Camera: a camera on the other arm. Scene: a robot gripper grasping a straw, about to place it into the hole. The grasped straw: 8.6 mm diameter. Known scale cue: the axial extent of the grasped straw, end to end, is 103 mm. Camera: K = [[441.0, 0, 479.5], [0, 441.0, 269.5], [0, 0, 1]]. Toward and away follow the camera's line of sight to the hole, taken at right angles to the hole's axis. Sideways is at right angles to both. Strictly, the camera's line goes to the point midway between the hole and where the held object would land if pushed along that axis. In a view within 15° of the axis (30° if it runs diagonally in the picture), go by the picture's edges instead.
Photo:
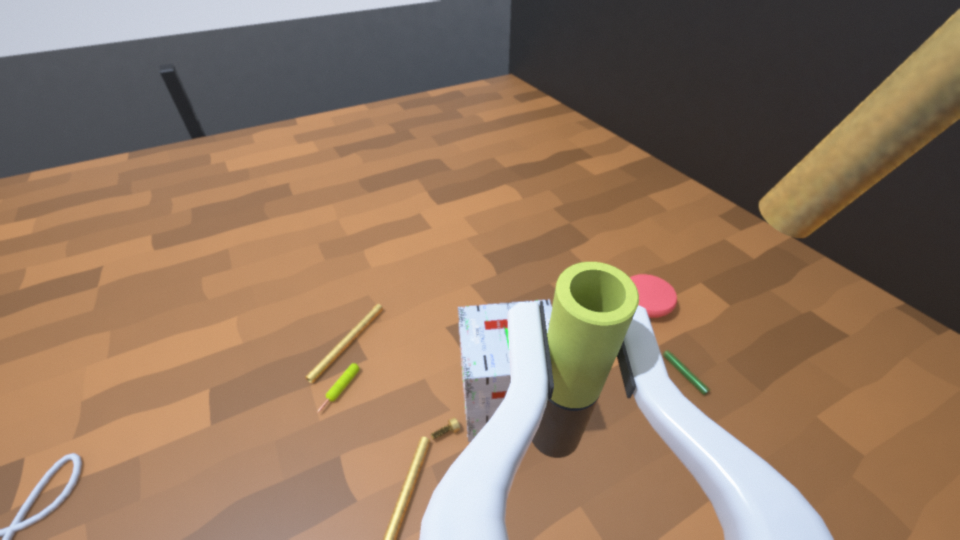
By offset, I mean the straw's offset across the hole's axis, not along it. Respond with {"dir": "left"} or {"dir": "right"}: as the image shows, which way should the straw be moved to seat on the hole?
{"dir": "left"}

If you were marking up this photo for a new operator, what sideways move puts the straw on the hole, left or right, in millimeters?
Left, 20.4 mm

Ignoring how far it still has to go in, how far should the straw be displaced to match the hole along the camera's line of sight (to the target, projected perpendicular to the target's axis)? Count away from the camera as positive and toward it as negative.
-19.3 mm

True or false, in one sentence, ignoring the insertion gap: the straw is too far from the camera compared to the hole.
True, it is too far from the camera.

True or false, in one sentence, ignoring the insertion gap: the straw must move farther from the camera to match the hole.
False, it must not move farther from the camera.

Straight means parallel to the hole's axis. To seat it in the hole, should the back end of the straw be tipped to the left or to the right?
left

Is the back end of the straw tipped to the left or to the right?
right

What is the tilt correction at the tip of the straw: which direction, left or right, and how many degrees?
Right, 14°
